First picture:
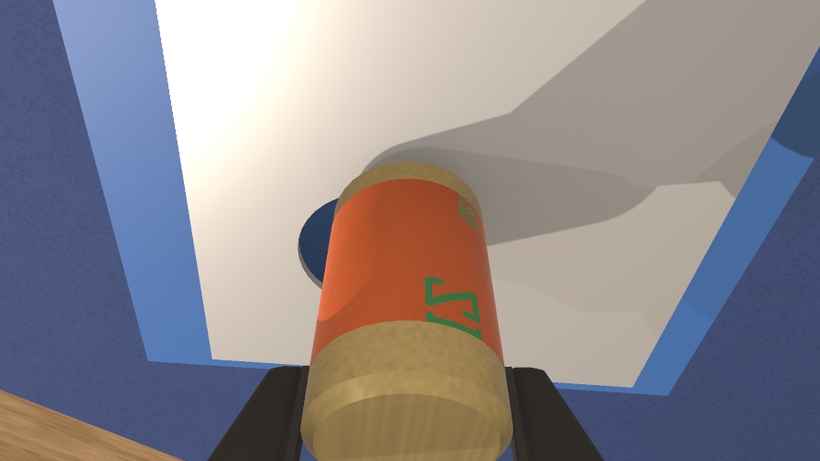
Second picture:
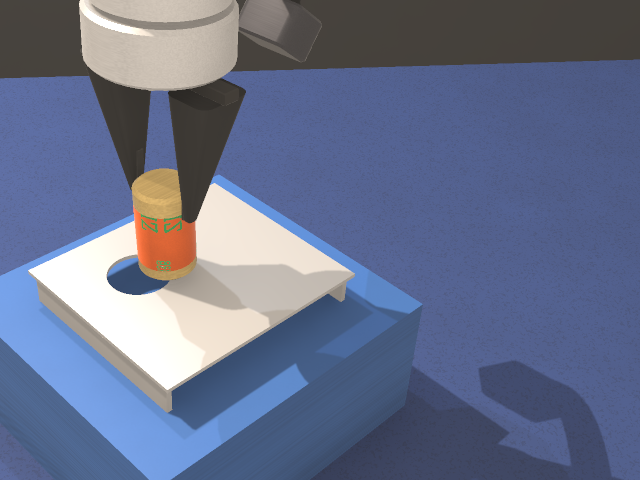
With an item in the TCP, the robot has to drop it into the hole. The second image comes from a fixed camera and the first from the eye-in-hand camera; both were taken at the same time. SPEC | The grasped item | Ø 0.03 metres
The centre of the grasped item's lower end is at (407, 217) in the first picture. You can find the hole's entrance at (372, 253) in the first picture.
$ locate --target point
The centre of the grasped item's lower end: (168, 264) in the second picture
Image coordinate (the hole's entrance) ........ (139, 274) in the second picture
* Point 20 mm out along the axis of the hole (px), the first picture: (367, 319)
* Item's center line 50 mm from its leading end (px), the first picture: (406, 439)
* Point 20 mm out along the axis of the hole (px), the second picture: (137, 243)
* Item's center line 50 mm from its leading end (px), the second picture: (162, 185)
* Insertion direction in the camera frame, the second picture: [-0.07, 0.80, 0.60]
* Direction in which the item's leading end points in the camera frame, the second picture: [-0.05, 0.78, 0.62]
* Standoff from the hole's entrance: 3 mm
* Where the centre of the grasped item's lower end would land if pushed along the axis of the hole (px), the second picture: (168, 269)
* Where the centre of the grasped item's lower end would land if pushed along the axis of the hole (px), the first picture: (407, 207)
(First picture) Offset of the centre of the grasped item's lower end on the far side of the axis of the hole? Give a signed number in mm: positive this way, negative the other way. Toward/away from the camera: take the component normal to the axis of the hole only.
-13
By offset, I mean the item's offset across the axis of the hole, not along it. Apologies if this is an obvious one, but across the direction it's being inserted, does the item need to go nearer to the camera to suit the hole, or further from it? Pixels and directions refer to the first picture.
further
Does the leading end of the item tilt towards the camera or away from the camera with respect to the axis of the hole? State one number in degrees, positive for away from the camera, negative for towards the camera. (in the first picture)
-2
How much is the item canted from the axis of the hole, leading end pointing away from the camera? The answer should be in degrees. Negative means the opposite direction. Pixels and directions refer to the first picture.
-2
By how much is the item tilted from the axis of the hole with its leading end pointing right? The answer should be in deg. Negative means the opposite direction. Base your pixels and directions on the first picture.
0
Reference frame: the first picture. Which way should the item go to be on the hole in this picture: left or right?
left
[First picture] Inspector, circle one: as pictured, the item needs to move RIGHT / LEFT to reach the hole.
Left
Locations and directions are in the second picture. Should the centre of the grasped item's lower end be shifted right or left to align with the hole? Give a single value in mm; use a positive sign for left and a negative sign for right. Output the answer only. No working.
15
